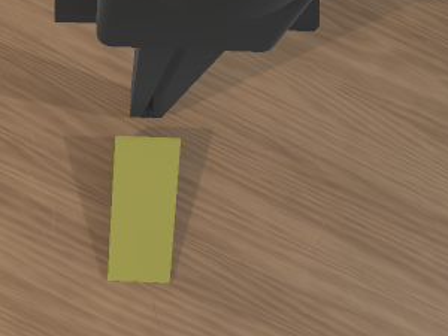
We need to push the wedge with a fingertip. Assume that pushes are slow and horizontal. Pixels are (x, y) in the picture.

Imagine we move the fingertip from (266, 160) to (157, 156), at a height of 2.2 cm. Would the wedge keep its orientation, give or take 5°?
No.
